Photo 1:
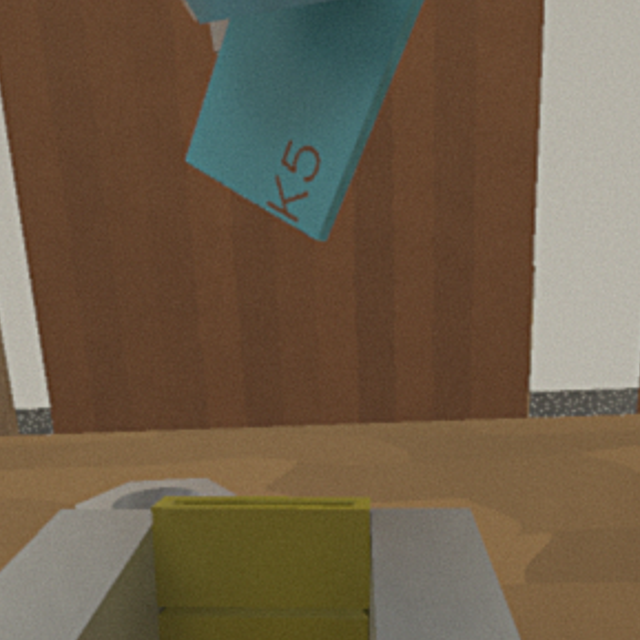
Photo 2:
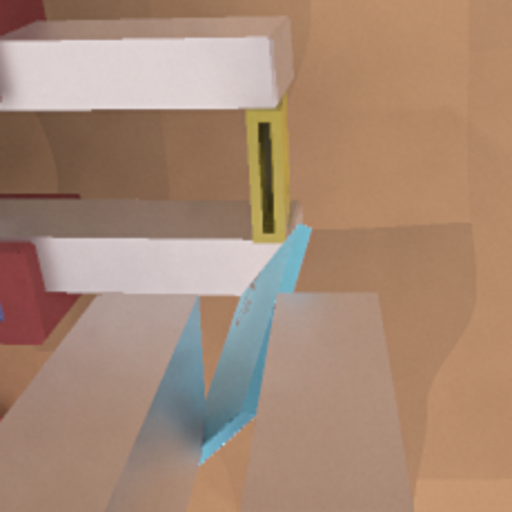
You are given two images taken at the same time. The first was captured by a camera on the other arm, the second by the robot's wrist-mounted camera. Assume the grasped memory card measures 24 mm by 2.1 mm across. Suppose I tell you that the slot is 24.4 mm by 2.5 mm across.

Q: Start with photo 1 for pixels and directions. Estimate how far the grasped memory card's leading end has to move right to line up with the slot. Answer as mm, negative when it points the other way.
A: 0

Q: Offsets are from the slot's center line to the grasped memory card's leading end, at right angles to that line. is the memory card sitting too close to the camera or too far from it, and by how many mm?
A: too far from the camera, 4 mm

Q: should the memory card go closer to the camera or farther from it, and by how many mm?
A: closer to the camera, 4 mm

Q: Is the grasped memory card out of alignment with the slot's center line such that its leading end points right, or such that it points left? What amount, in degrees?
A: Left, 22°

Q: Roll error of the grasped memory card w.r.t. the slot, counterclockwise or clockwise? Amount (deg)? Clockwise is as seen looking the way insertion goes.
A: Clockwise, 30°

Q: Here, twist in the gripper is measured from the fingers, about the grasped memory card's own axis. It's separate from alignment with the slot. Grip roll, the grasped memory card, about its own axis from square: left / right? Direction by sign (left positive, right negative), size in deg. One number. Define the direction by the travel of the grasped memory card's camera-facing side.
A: 27

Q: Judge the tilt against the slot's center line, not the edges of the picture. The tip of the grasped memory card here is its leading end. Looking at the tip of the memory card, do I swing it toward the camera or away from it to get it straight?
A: Toward

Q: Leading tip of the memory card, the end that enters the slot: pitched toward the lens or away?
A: Away
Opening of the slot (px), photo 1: (263, 502)
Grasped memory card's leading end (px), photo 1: (253, 200)
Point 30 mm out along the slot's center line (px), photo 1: (257, 272)
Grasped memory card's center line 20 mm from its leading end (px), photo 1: (311, 37)
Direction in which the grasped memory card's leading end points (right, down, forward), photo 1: [-0.40, 0.82, 0.42]
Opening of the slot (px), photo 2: (266, 180)
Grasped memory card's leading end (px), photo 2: (274, 263)
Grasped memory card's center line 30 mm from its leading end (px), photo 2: (220, 429)
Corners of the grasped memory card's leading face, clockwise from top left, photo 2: (299, 222), (312, 228), (252, 298), (241, 293)
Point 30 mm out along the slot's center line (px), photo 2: (254, 243)
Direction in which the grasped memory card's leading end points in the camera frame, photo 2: [0.20, -0.77, 0.60]
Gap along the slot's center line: 39 mm
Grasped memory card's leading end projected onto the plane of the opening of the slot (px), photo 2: (285, 175)
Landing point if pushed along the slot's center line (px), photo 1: (261, 495)

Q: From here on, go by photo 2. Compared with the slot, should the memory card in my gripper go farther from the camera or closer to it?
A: It should go farther from the camera.

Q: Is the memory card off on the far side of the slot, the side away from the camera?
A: No
